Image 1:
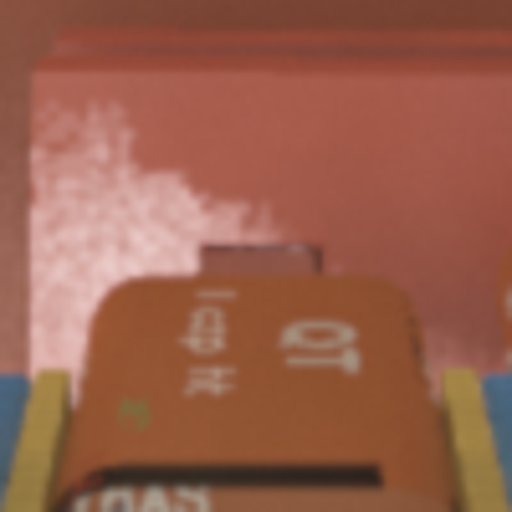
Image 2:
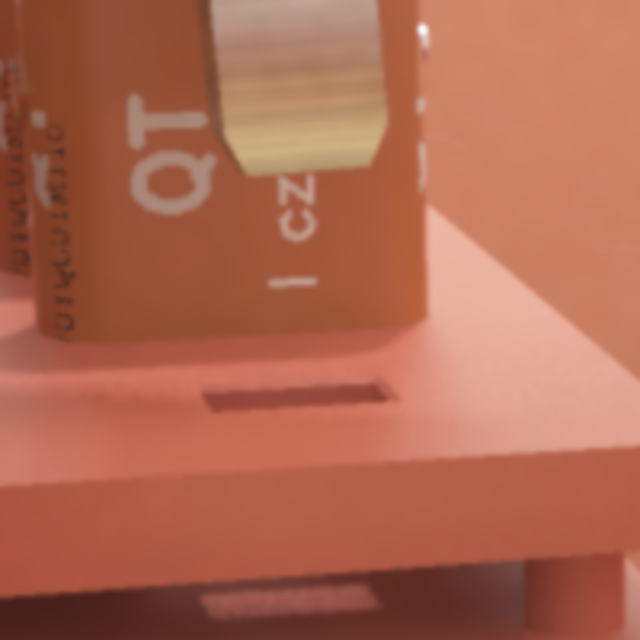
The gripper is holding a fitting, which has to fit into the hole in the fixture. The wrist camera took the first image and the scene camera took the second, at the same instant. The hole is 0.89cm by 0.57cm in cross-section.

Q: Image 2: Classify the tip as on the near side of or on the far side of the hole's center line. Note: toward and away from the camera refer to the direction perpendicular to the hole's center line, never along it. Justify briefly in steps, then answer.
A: Image 2: tip at [302, 168], hole at [296, 393]
Image 1: tip at [256, 275], hole at [262, 287]
Let g be the gap along the axis, d the offset away from image 2's camera, and s the offset to the right in image 2
s ≈ 0.7 mm
In image 2 it looks 10.8 mm out along the axis: 0.98 g + 0.22 d = 10.8
In image 1 it looks -0.7 mm out along the axis: 0.32 g + 0.95 d - 0.03 s = -0.7
Solving: g = 12.1 mm, d = -4.8 mm
Final answer: Near side
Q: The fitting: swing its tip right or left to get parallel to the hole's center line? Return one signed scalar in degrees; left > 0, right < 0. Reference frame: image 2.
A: 3
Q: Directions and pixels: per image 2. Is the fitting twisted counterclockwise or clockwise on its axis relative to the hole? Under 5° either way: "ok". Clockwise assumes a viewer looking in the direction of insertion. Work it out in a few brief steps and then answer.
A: Across its tip, its midline runs from [242, 173] to [362, 162]
Matched to the hole, that would run from [242, 173] to [362, 162]
So it's rolled about 0°
Final answer: ok
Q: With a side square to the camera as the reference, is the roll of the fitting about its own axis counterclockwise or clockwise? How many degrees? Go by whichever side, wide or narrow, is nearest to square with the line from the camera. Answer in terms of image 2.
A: Counterclockwise, 9°
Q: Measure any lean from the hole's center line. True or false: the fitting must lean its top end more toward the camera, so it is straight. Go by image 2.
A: True
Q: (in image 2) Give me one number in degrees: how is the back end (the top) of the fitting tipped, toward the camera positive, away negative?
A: -4°
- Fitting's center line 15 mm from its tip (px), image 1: [256, 380]
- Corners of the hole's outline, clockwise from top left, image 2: [197, 386], [373, 376], [395, 400], [216, 410]
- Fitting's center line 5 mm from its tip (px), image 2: [292, 63]
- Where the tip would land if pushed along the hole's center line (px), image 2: [312, 414]
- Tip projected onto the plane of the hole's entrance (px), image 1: [263, 220]
